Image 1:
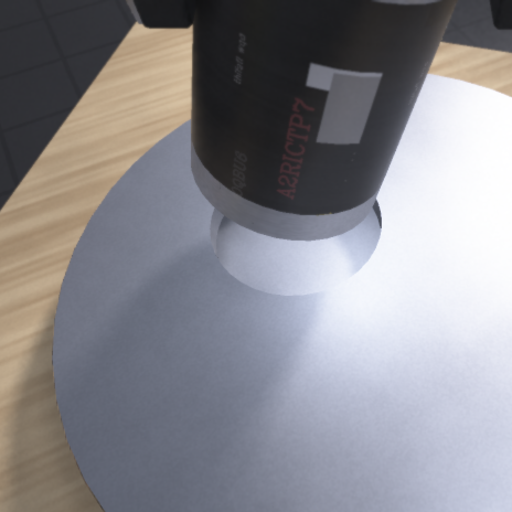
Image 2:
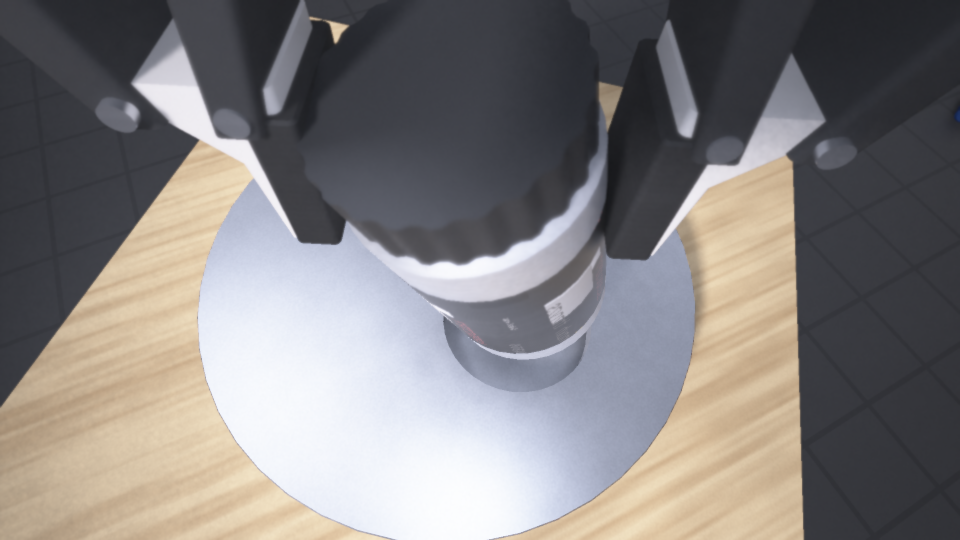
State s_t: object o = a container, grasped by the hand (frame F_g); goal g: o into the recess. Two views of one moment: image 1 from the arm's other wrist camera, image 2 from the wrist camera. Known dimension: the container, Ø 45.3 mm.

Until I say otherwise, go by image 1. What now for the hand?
Swing the container's tail end 16° left and 3° closer to the camera, pivoting on its leading end. Shift the container 2.3 mm farther from the camera. Then push it straight in.
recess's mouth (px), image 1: (296,221)
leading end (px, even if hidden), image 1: (286,175)
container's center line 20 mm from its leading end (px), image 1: (301,107)
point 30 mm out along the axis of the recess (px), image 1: (283,143)
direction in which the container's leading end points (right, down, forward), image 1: [-0.28, 0.56, 0.78]
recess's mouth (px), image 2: (517,317)
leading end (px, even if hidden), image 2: (525,283)
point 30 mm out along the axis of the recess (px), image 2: (529,277)
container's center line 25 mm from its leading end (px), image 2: (510,249)
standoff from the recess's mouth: 21.4 mm
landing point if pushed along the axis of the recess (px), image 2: (517,311)
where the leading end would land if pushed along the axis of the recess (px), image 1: (295,227)
